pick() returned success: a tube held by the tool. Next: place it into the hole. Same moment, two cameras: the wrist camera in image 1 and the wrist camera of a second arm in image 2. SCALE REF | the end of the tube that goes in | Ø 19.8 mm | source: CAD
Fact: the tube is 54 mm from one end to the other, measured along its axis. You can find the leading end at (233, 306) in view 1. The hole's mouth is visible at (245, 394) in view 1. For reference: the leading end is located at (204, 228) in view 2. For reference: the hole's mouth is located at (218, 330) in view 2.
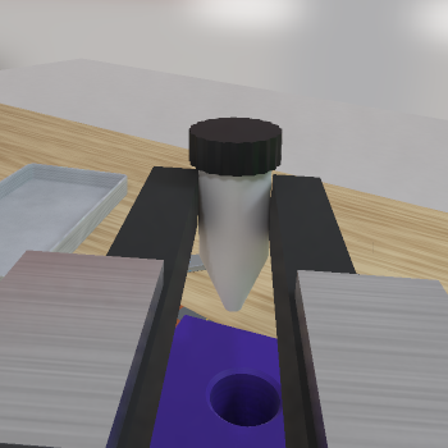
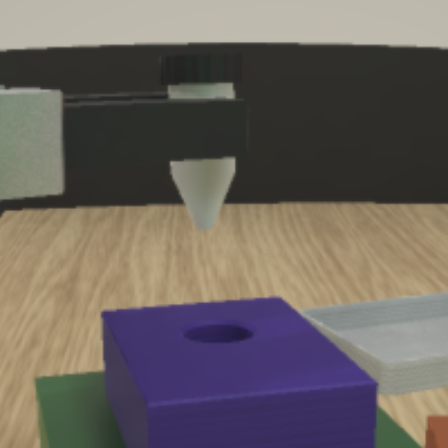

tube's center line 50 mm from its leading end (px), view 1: (235, 143)
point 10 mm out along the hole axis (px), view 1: (247, 368)
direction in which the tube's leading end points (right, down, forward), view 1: [-0.01, 0.96, 0.29]
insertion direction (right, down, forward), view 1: [-0.05, 0.95, 0.30]
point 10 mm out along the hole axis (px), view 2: (218, 300)
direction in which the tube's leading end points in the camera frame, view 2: [0.01, 0.93, 0.36]
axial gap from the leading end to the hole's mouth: 0.032 m
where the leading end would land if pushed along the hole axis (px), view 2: (205, 326)
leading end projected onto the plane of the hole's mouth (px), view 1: (226, 396)

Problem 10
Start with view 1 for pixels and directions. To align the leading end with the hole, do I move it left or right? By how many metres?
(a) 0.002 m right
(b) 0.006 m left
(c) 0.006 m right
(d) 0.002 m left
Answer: c

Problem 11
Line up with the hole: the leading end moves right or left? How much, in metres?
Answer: right, 0.006 m

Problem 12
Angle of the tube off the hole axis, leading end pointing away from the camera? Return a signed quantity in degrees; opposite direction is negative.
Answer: -0.1

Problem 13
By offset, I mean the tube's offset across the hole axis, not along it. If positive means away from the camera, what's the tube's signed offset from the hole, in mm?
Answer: -2 mm

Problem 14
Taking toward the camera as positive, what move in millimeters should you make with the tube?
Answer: -2 mm

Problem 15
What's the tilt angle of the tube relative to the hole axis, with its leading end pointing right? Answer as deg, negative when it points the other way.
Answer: 2.7

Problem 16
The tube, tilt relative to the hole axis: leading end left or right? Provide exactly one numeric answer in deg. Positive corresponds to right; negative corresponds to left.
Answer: 2.7

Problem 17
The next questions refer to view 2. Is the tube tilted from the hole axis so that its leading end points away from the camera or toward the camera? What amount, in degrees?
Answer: toward, 2.4 deg
